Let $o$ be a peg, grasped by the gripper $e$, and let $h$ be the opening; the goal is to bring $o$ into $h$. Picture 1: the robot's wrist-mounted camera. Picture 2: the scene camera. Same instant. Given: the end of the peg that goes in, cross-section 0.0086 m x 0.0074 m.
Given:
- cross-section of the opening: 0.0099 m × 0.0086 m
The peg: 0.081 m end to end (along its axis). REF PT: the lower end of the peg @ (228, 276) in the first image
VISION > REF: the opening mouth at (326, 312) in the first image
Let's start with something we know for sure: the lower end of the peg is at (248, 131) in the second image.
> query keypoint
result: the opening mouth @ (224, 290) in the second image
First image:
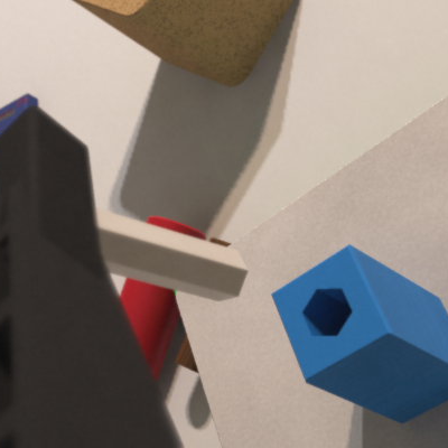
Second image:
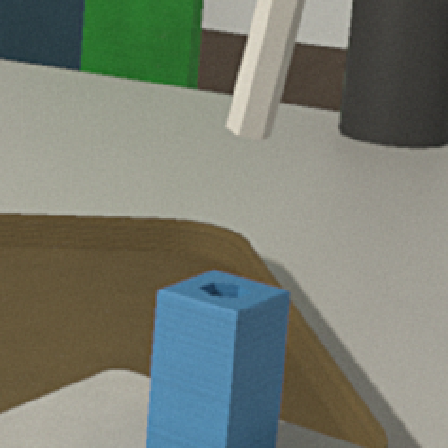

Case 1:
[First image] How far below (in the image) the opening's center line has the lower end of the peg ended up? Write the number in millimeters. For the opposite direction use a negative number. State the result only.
2

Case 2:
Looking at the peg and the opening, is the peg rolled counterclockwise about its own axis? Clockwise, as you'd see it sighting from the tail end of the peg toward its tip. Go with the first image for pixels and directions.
yes

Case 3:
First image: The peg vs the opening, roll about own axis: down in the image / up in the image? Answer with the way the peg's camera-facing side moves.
up

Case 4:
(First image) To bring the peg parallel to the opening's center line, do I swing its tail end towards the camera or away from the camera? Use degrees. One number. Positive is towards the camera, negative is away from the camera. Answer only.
6

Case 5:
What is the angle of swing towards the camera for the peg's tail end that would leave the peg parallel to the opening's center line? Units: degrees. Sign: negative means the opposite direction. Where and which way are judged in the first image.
6

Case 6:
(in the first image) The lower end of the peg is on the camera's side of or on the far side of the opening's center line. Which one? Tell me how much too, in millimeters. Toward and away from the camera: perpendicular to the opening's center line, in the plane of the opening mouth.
camera's side, 3 mm

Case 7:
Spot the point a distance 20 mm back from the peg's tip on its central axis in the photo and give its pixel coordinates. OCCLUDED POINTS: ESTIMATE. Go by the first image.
(127, 247)

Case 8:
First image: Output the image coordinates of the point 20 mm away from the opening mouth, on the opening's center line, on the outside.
(258, 277)

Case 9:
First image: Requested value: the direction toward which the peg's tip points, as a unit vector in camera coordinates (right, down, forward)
[0.85, 0.26, 0.46]

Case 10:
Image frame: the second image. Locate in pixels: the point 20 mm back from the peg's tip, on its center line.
(274, 29)

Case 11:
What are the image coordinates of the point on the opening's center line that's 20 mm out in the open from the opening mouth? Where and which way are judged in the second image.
(234, 186)

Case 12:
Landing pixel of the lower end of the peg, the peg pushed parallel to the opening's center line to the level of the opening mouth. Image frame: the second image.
(234, 286)

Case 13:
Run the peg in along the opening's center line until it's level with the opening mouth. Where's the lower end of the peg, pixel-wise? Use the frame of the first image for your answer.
(334, 328)

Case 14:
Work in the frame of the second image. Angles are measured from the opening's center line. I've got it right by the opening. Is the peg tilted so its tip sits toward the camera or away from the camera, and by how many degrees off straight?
Tip away from the camera, 5°

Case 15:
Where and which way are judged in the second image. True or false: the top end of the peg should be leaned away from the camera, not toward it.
True
